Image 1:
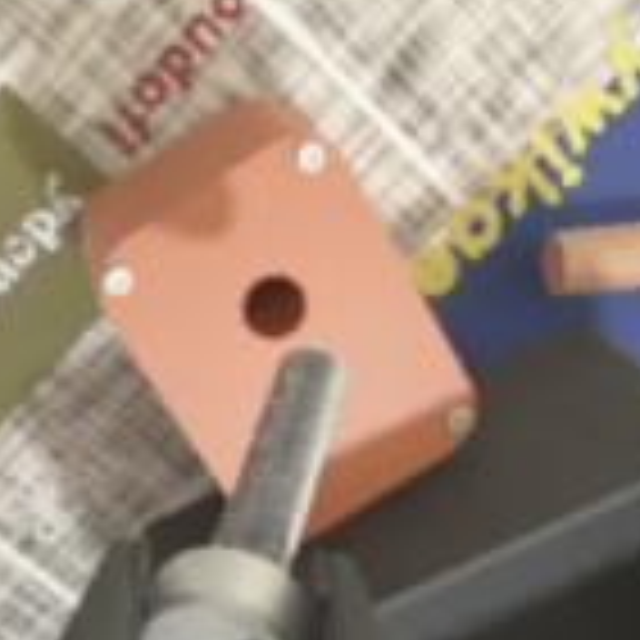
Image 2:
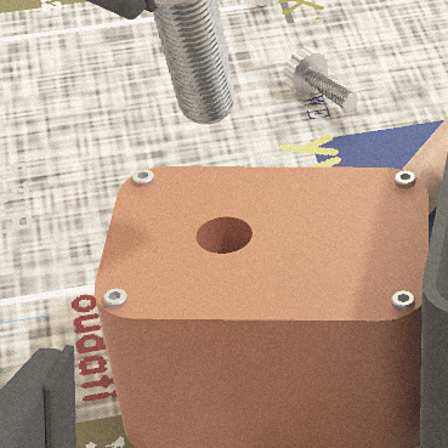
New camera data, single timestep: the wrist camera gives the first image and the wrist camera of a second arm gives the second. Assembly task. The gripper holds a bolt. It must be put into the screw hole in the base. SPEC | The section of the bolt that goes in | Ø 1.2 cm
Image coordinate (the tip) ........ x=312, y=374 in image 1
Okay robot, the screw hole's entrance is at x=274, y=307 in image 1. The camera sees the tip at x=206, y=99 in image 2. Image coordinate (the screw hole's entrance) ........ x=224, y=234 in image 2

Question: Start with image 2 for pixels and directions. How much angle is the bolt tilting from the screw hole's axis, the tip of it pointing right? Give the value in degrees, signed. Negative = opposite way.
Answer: 3
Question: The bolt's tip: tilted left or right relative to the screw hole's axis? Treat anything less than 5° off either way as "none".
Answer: none
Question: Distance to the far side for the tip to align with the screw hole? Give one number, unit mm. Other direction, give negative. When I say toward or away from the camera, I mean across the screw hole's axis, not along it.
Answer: 1.1
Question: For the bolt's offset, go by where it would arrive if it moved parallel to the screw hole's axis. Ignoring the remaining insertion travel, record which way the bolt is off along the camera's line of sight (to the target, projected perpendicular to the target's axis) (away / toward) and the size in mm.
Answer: Toward, 1.1 mm
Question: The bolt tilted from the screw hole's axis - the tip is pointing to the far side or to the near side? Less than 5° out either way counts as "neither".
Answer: far side
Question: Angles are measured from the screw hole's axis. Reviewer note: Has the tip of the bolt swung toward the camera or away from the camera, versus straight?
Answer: The tip has swung 29° away from the camera.
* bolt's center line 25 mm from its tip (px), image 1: x=281, y=466
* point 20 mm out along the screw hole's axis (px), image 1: x=296, y=339
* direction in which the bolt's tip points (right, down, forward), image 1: [0.24, -0.65, 0.72]
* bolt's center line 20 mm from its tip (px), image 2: x=195, y=52
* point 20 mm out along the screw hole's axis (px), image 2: x=215, y=164
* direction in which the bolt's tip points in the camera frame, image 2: [-0.02, 0.26, 0.96]
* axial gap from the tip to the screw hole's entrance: 37.5 mm
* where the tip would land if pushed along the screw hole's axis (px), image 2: x=223, y=238
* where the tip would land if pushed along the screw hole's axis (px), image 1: x=269, y=310
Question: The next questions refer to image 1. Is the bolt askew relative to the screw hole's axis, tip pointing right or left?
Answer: right
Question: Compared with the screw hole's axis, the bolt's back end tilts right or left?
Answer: left
